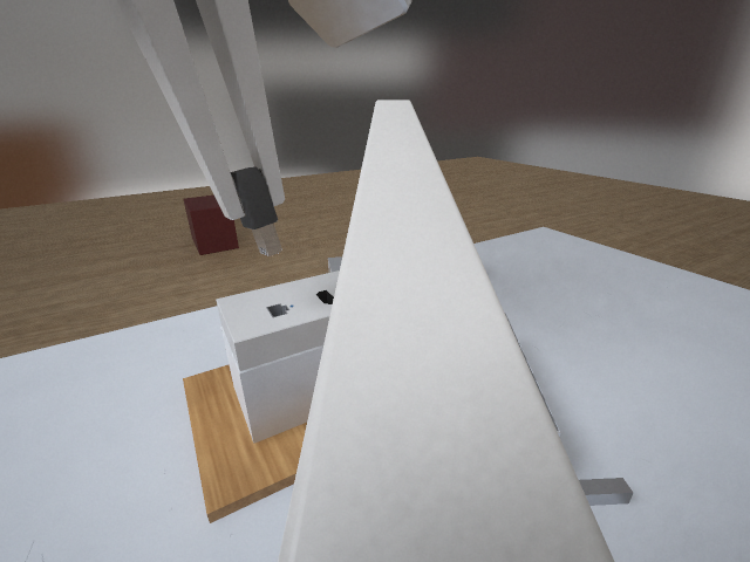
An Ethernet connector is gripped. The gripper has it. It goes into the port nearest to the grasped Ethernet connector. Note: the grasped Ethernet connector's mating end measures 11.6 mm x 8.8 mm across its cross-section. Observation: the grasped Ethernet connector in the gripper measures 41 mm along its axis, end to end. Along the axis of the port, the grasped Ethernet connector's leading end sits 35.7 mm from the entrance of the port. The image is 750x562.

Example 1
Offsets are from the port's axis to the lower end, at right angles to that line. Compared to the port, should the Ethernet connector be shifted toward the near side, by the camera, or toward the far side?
Toward the far side, 5 mm.

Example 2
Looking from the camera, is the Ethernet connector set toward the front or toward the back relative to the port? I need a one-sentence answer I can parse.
It is set toward the front.

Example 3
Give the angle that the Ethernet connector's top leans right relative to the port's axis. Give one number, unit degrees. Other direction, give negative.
-10.2

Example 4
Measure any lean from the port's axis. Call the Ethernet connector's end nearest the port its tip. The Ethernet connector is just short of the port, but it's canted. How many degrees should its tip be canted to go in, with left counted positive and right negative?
+10.2°
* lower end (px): (270, 252)
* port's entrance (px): (276, 310)
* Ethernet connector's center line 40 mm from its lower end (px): (243, 172)
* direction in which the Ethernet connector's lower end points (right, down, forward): [0.21, 0.89, 0.40]
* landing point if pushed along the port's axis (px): (279, 314)
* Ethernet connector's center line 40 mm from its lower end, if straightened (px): (259, 170)
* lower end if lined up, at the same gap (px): (268, 249)
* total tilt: 11.2°
